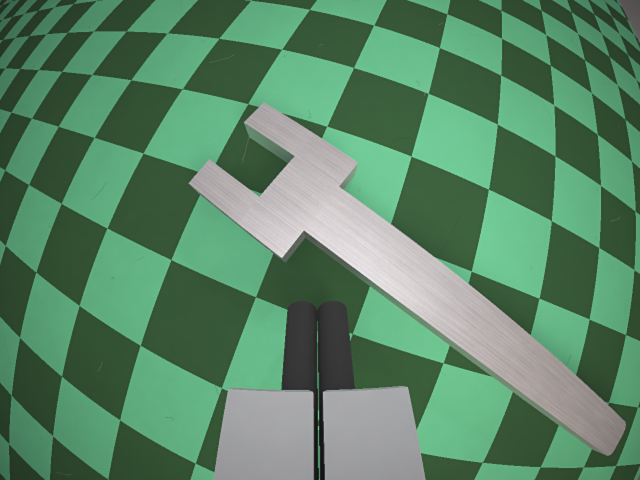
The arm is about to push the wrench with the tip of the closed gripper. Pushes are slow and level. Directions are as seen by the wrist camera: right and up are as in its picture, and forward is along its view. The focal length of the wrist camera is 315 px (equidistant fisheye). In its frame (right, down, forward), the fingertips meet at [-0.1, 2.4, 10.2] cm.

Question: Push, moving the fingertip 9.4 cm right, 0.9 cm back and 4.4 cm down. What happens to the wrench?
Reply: It slides along with almost no turn.

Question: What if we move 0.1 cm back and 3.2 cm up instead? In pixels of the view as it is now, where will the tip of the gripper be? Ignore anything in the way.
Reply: [317, 216]
